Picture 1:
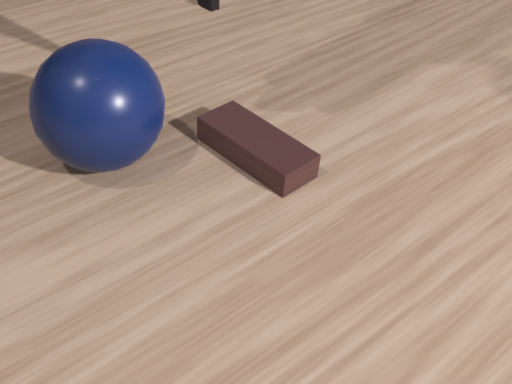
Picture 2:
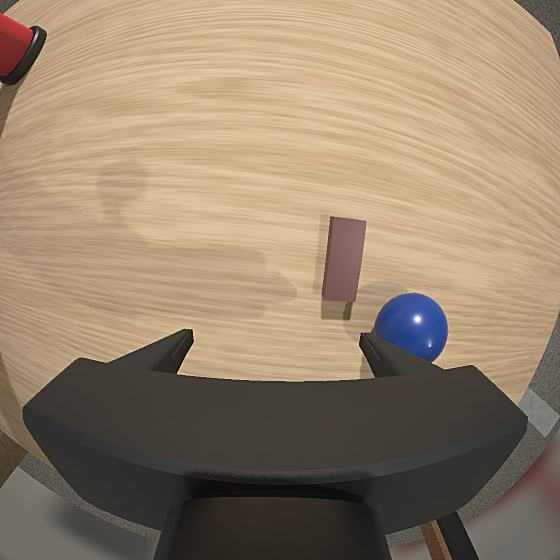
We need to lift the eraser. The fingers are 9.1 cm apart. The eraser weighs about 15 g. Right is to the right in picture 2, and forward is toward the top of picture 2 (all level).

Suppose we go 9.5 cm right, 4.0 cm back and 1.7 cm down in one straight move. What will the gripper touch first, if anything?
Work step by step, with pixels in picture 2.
Path of the gripper's tip: (276, 339) to (408, 371)
Height above the table: 6.5 cm to 4.8 cm
After 4.8 cm, a finger hits the ball at (420, 350).
Answer: The ball
